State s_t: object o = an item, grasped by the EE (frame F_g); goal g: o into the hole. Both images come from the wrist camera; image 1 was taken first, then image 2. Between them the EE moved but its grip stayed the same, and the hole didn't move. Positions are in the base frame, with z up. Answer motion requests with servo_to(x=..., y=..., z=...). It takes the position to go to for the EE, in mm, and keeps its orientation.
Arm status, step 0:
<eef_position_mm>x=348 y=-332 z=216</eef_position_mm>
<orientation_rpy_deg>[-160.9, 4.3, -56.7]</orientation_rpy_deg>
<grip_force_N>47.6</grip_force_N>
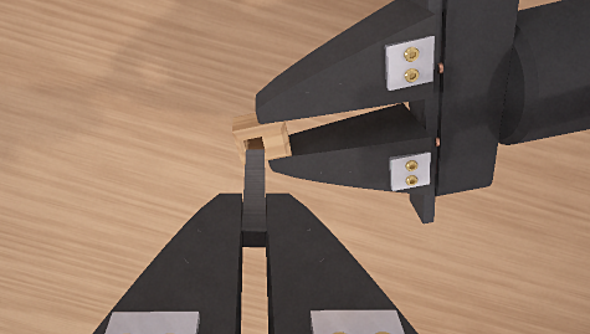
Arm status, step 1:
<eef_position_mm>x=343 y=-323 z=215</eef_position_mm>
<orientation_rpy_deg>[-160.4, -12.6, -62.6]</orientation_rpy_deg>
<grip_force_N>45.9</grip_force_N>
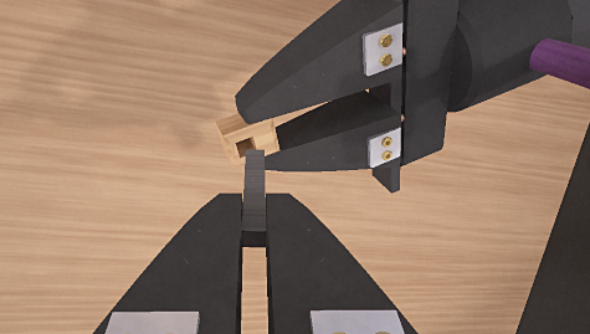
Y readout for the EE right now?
-323

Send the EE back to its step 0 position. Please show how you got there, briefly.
Now at x=343 y=-323 z=215
Move by x=5 y=-9 z=1
x: 343 + 5 = 348
y: -323 - 9 = -332
z: 215 + 1 = 216
=> servo_to(x=348, y=-332, z=216)

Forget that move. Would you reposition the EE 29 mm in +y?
servo_to(x=343, y=-294, z=215)
